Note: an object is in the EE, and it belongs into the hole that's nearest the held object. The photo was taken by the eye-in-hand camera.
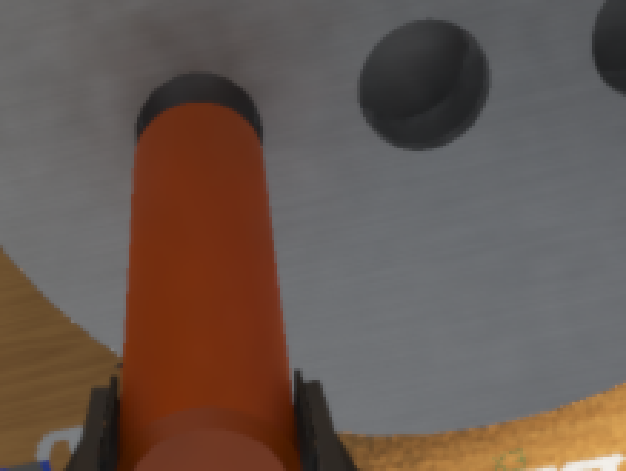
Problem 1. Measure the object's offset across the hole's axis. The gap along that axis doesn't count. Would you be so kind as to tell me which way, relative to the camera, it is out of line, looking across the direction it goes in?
Away from the camera

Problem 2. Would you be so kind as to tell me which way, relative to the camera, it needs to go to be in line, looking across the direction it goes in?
Toward the camera

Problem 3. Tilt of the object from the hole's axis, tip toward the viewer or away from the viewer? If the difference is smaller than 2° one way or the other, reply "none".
toward

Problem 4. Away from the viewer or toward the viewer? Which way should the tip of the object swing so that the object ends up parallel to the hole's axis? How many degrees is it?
away, 10.2°

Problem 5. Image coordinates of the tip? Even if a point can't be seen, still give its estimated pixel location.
[198, 158]

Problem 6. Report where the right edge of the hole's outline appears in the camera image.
[263, 134]

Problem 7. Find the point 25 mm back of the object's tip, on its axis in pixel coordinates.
[200, 222]

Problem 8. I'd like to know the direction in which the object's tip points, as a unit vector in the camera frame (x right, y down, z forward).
[0.01, -0.62, 0.79]

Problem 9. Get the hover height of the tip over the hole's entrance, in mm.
5 mm

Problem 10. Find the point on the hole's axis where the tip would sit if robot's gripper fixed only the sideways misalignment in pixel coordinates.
[199, 144]

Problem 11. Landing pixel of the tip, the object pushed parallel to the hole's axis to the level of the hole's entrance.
[198, 151]

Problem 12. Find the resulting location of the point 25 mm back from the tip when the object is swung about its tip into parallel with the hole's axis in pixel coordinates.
[199, 198]

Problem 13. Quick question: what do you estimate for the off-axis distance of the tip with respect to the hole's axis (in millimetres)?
3 mm
